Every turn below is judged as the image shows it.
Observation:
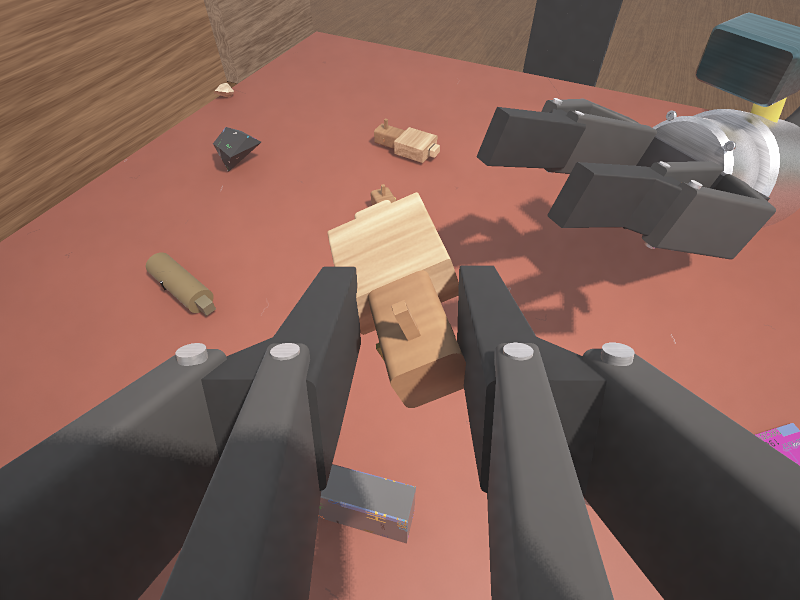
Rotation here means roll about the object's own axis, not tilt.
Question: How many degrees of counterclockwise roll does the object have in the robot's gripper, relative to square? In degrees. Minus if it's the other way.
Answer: 17
